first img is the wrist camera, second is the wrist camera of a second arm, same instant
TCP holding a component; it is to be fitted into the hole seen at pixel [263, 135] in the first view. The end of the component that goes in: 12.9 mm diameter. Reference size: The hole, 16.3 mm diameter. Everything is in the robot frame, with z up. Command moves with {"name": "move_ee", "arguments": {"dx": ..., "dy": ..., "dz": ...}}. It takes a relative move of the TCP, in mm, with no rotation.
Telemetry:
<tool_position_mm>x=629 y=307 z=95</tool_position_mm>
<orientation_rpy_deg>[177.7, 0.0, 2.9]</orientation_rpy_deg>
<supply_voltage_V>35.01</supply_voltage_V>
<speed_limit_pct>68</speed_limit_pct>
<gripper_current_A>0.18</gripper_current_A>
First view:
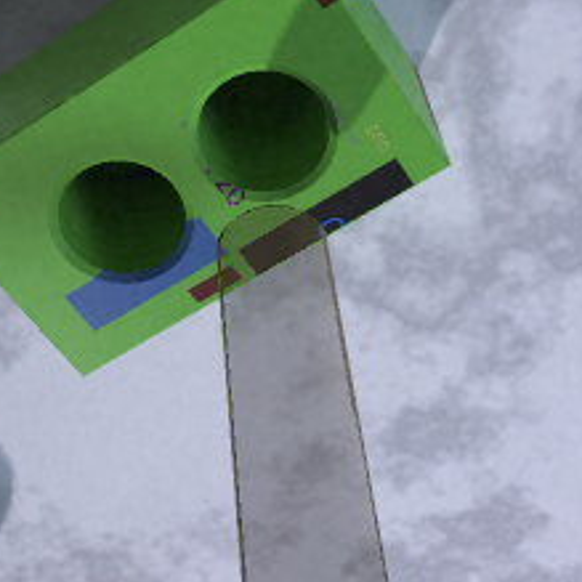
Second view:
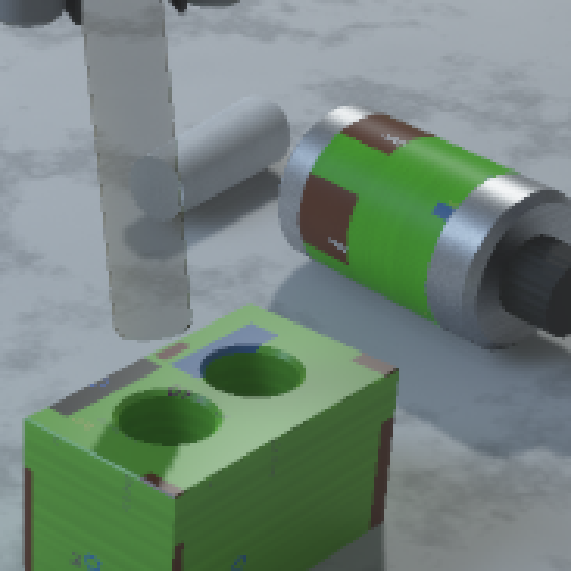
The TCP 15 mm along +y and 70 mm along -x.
{"name": "move_ee", "arguments": {"dx": -70, "dy": 15, "dz": 0}}
